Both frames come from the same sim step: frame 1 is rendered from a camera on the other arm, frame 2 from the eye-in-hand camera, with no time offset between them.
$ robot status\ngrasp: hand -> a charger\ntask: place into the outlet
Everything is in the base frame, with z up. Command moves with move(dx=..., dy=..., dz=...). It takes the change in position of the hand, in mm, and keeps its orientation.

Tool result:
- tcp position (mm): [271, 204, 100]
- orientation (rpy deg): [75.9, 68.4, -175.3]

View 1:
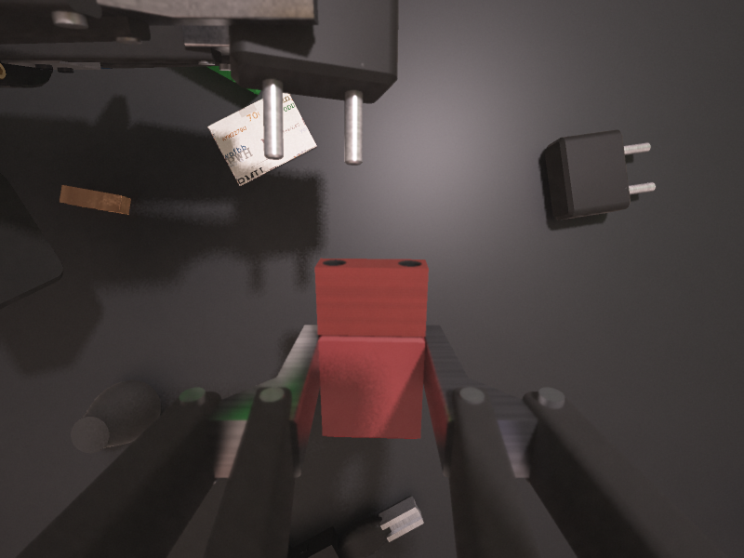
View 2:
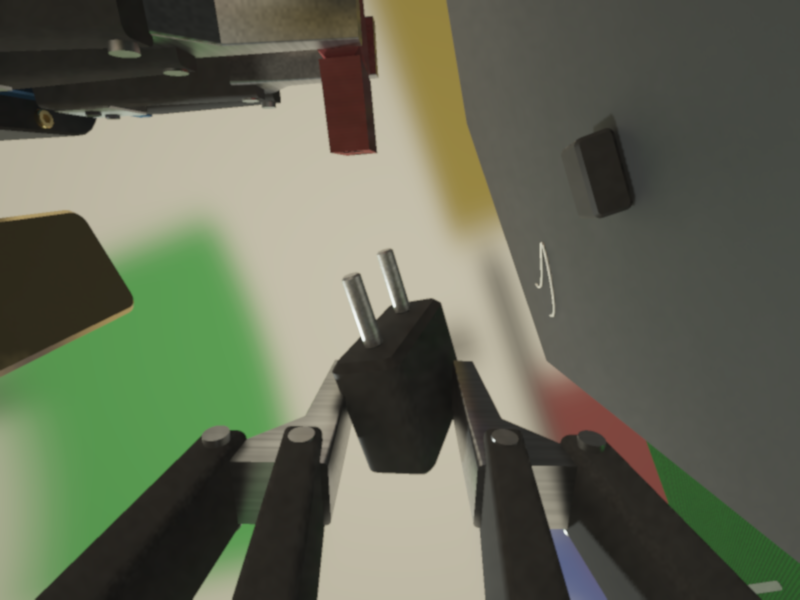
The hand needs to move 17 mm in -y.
move(dx=0, dy=-17, dz=0)
